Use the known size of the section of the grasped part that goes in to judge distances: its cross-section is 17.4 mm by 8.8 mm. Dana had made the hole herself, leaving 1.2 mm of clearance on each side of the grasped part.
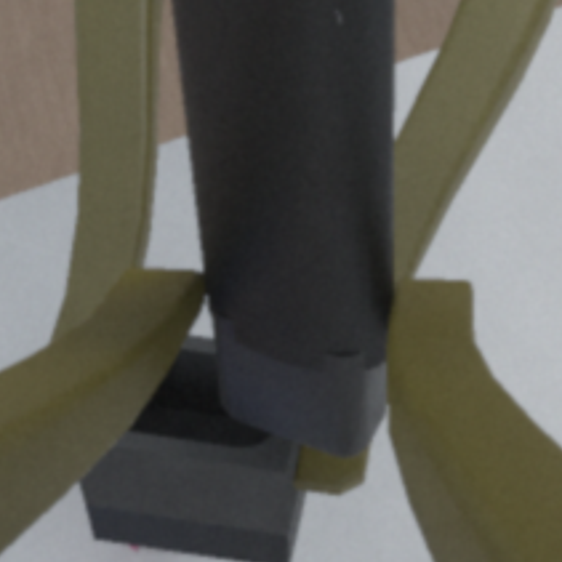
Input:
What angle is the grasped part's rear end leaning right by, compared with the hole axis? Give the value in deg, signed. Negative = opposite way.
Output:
-1
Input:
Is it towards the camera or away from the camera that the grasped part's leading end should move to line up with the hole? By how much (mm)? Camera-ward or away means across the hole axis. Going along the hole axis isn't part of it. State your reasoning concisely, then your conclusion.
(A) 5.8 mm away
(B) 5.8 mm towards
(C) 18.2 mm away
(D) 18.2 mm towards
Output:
Tip at (303, 408), hole at (194, 394)
Gap along the axis ≈ 4.1 mm
Pushed straight in, it lands at (304, 428)
Its miss has a component of 46.0 px towards the camera
Scale that way ≈ 7.92 px/mm
Offset = 46.0 / 7.92 = 5.8 mm
Final answer: A
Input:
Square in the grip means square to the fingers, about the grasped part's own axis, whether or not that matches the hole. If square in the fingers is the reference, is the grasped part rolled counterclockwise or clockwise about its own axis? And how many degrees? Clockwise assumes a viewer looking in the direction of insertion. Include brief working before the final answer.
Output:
Across its tip, its midline runs from (236, 384) to (373, 433)
Square in the fingers, that would run from (227, 405) to (380, 411)
So it's rolled about 21° clockwise
Final answer: 21 degrees clockwise
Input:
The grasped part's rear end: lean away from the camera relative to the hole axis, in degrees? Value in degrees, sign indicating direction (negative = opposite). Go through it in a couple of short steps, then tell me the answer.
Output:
If it were straight, the grasped part would be seen about 31° from end-on
It's seen about 38° from end-on
Its rear end leans 38 - 31 = 7° away from the camera, so its tip points towards the camera
Final answer: 7
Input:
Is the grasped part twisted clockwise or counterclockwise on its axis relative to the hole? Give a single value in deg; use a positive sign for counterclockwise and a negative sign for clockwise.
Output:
-15
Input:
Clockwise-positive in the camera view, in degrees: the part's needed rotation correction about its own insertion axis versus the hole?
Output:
-15°
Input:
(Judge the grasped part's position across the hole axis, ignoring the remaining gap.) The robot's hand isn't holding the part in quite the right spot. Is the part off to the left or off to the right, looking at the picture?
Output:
It's off to the right.
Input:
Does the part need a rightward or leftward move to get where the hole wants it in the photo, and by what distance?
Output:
Leftward, 11.7 mm
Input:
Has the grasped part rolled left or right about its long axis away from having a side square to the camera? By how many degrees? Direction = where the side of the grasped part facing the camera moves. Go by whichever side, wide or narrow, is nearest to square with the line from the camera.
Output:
29 degrees left
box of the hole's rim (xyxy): [100, 345, 286, 447]
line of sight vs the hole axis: 32 degrees
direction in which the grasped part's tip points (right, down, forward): [-0.03, 0.77, 0.63]
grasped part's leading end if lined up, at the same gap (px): (191, 374)
